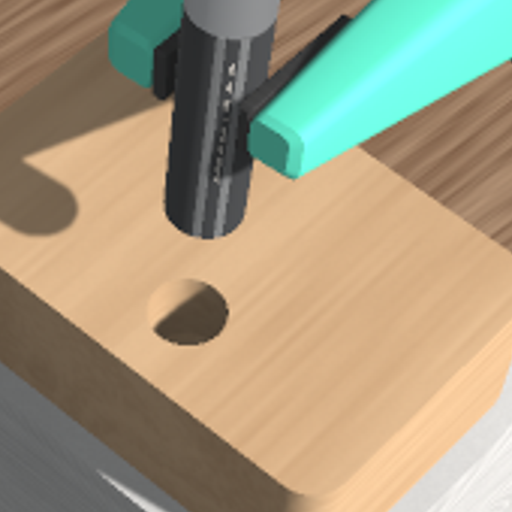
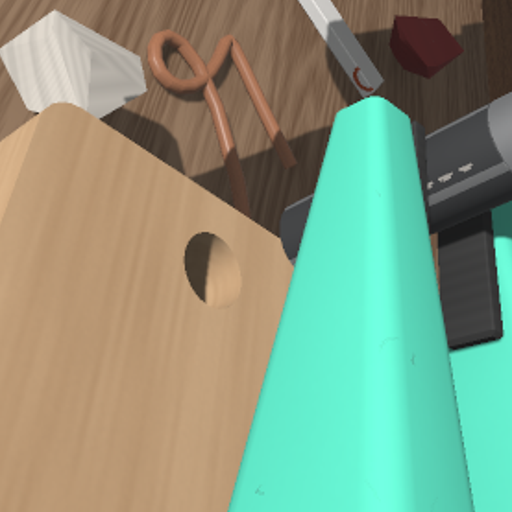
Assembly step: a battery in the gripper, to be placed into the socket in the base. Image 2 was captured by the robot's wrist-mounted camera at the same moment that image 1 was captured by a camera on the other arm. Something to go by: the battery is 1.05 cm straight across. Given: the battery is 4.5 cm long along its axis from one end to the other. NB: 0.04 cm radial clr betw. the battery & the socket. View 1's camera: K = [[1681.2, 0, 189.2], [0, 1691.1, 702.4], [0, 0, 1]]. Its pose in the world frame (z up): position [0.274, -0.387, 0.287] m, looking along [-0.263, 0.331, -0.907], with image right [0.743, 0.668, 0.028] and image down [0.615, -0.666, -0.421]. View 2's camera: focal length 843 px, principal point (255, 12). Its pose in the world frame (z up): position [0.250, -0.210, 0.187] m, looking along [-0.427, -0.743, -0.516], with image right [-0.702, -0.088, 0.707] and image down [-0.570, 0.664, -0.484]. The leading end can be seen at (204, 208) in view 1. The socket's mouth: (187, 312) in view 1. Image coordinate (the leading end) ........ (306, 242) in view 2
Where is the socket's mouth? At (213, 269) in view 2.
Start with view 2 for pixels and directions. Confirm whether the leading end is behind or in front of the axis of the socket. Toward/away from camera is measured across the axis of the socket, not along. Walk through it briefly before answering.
View 2: leading end at (306, 242), socket at (213, 269)
View 1: leading end at (204, 208), socket at (187, 312)
Let g be the gap along the axis, d the offset away from view 2's camera, and s the offset downward in view 2
s ≈ 2.0 mm
In view 2 it looks 12.5 mm out along the axis: 0.74 g + 0.67 d - 0.01 s = 12.5
In view 1 it looks 1.6 mm across the axis (right is positive): -1.0 d - 0.05 s = 1.6
Solving: g = 18.5 mm, d = -1.7 mm
Answer: in front
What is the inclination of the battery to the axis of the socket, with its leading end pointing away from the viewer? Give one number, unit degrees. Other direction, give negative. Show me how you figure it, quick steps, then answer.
Leading end at (306, 242)
30 mm back along its center line: (497, 153)
If it were straight, that would be at (502, 151)
The difference has a component of 5.4 px toward the viewer
At about 3.36 px/mm, that's 5.4 / 3.36 = 1.6 mm
Its back end leans asin(1.6 / 30) = 3° that way, so its leading end points away from the viewer
Answer: 3
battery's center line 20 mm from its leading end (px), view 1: (219, 90)
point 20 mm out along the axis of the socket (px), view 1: (191, 211)
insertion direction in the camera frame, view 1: [-0.03, 0.42, 0.91]
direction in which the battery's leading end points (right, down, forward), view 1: [-0.08, 0.42, 0.91]
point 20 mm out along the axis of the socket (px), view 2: (316, 220)
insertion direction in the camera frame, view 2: [-0.71, 0.48, 0.52]
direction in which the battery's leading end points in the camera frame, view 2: [-0.67, 0.49, 0.56]
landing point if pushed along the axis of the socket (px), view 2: (211, 286)
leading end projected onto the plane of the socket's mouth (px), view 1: (199, 300)
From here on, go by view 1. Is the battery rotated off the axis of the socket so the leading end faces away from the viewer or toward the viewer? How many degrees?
0°
